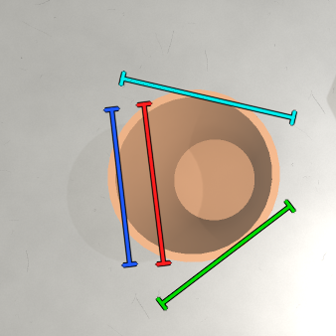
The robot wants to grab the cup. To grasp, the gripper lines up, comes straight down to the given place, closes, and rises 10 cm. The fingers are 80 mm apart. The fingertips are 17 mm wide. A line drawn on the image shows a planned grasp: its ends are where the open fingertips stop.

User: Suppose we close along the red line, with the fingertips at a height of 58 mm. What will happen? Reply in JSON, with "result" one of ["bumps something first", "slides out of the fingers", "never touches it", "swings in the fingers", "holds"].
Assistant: {"result": "holds"}
